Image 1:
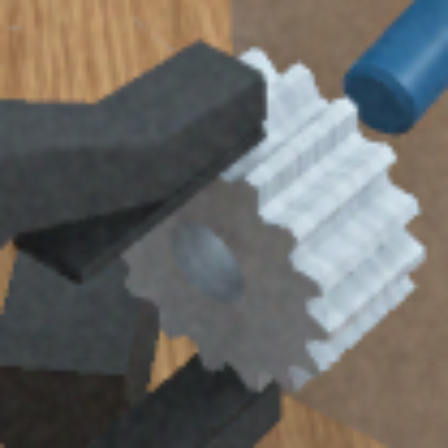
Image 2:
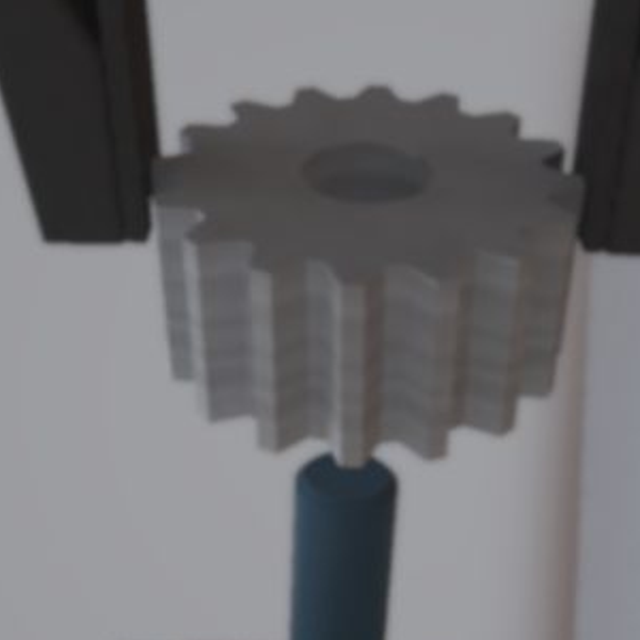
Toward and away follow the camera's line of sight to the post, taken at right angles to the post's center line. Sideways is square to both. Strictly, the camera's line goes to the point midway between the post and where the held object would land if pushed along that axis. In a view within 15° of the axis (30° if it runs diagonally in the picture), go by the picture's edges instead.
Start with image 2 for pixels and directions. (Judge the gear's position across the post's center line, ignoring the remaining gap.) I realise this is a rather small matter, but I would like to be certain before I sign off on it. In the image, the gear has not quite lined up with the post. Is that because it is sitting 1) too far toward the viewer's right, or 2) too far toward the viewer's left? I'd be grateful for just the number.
1
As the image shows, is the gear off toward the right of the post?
Yes
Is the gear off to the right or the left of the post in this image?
The right
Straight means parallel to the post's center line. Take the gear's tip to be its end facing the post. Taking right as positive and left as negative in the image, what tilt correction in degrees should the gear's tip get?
-2°
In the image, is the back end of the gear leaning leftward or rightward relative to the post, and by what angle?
Leftward, 2°
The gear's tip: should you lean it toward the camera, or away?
toward
